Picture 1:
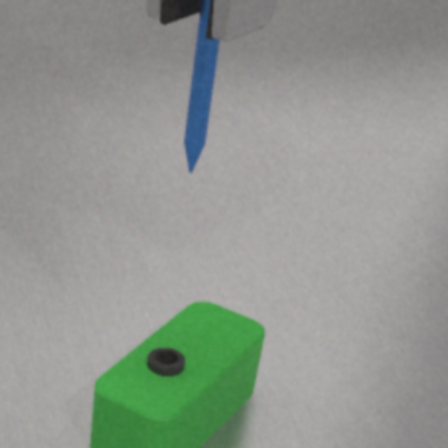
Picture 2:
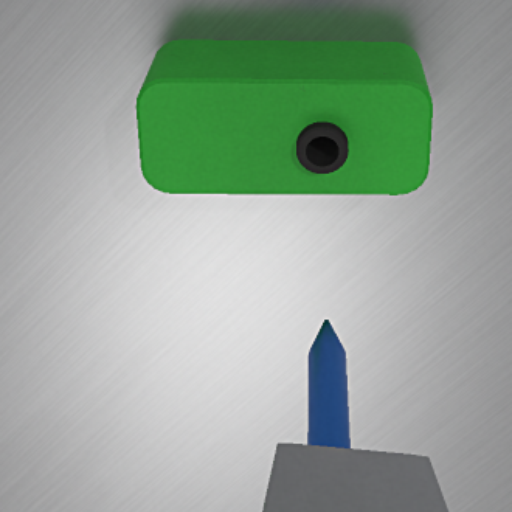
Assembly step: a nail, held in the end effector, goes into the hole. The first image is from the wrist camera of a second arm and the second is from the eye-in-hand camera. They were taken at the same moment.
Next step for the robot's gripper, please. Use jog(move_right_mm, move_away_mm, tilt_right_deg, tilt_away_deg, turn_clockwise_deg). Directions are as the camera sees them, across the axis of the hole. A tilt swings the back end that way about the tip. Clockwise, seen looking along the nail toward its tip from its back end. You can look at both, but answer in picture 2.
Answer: jog(-0.1, 0.0, 0, 0, 0)
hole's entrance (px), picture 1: (166,357)
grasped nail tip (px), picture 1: (190,172)
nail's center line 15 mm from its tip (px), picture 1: (198,109)
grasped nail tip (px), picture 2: (326,321)
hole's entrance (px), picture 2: (322,151)
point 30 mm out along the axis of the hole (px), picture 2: (323,235)
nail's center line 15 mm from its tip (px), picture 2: (328,394)
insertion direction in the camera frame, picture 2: [-0.03, -0.43, 0.90]
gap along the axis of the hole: 52.7 mm
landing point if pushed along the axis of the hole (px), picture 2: (323,151)
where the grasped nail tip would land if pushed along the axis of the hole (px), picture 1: (166,357)
